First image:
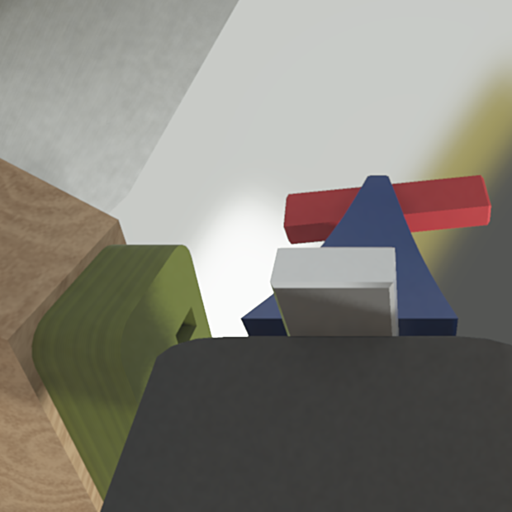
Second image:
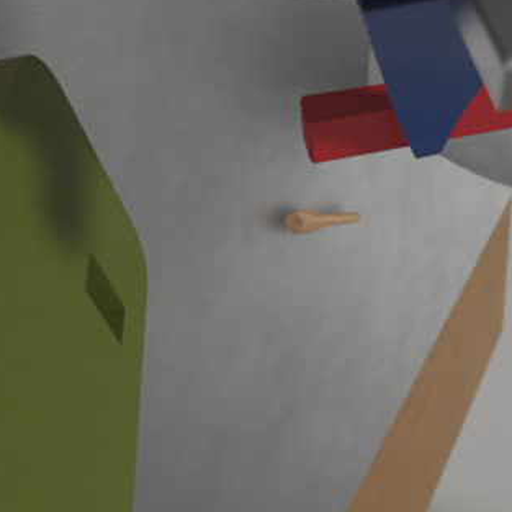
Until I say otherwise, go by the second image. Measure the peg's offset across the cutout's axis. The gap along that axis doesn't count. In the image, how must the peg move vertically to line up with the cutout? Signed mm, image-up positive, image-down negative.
-20 mm
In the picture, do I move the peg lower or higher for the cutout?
Move it lower in the picture.
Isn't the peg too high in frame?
Yes
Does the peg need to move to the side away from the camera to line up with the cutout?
No
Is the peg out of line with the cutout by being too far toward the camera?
No
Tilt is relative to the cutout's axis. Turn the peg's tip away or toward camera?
away
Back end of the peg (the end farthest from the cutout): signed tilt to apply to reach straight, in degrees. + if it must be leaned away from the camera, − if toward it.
-5.8°
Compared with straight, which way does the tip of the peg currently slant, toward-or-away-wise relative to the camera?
Toward the camera
